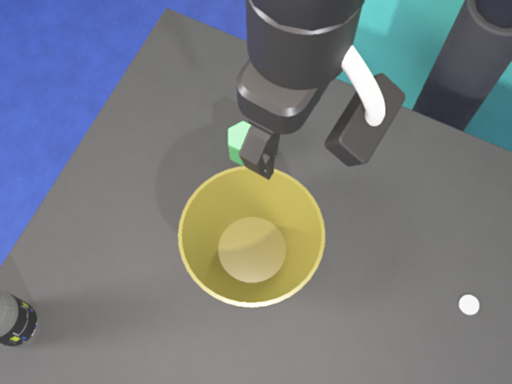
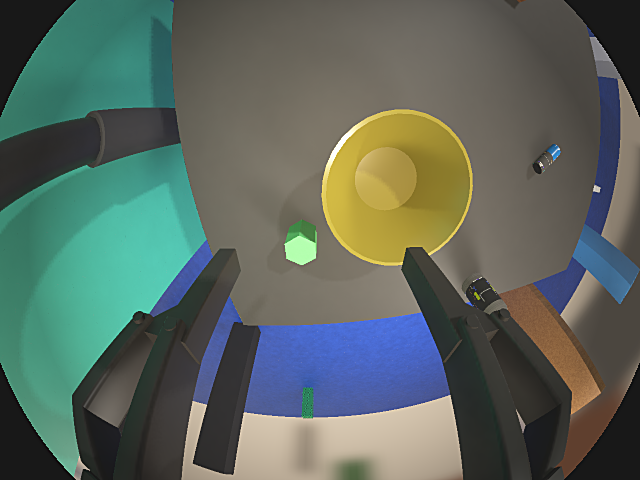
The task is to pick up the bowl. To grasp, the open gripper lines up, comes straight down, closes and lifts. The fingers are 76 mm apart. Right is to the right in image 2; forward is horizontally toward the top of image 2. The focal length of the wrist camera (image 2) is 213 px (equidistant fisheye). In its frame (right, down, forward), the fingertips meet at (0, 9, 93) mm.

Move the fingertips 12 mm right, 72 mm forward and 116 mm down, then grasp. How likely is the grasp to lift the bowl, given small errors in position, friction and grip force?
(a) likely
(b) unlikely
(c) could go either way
b

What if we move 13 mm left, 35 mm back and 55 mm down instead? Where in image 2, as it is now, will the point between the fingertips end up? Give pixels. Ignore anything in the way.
(303, 257)

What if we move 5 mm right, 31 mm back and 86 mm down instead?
(326, 233)

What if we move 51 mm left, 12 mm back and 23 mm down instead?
(234, 254)

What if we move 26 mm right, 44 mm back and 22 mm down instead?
(360, 297)
